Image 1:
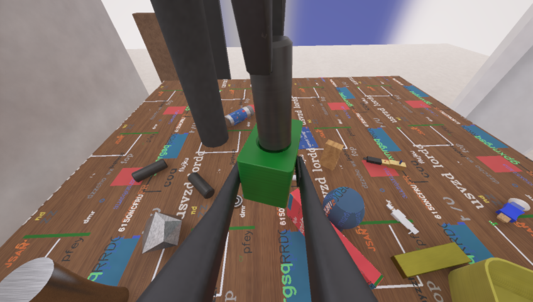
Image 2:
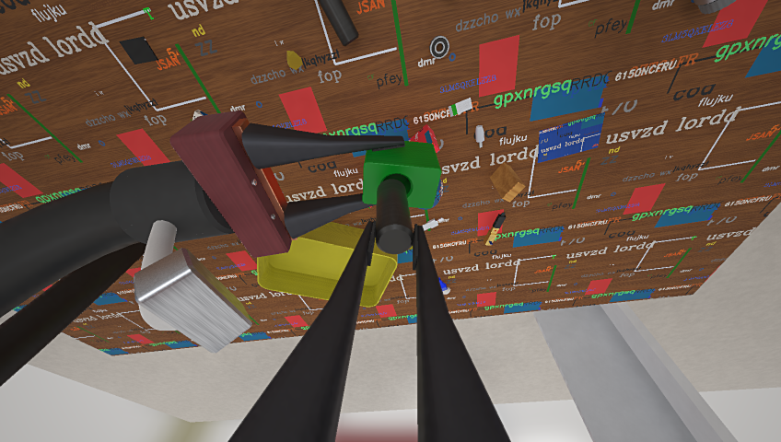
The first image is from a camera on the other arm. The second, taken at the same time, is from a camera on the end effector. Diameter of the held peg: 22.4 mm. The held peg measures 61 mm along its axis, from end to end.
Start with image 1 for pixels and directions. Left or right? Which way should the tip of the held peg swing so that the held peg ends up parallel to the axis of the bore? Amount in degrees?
5.0 deg left

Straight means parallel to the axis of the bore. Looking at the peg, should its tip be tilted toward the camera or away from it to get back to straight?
away

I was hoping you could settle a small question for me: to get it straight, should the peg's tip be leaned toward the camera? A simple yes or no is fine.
No

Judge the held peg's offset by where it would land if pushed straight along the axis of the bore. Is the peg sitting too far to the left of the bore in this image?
No

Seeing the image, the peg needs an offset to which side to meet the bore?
The left

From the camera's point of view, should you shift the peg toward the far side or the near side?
The far side

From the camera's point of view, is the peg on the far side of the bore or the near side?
The near side
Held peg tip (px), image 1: [275, 142]
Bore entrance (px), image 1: [273, 140]
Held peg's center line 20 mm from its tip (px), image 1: [273, 116]
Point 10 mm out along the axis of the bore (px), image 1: [274, 129]
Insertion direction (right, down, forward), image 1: [0.00, 0.72, 0.69]
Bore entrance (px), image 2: [396, 187]
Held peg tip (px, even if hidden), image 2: [391, 191]
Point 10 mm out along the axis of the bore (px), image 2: [396, 195]
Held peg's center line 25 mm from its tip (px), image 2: [392, 208]
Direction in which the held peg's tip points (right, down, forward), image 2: [-0.03, -0.57, 0.82]
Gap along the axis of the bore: 2.3 mm
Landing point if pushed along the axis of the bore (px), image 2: [391, 189]
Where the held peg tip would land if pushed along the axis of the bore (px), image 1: [275, 144]
